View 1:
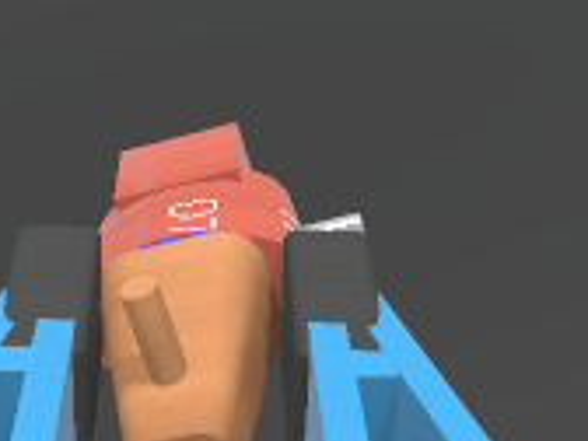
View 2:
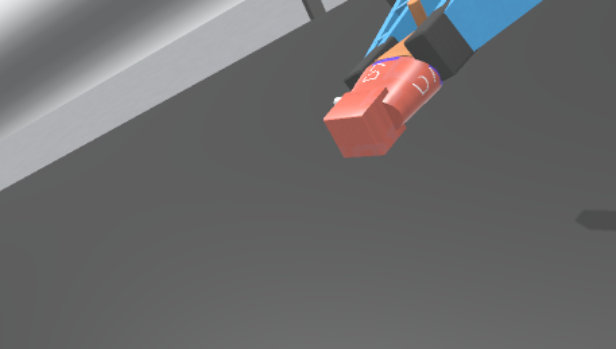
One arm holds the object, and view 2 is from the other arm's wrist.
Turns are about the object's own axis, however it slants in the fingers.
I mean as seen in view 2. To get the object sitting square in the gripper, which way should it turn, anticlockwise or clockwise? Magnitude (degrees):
17.4° anticlockwise

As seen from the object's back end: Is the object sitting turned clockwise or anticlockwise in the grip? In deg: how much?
17.4° anticlockwise

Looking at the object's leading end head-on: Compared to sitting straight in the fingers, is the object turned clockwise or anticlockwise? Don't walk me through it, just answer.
Clockwise

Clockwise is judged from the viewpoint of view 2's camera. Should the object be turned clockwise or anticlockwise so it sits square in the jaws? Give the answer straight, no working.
Anticlockwise
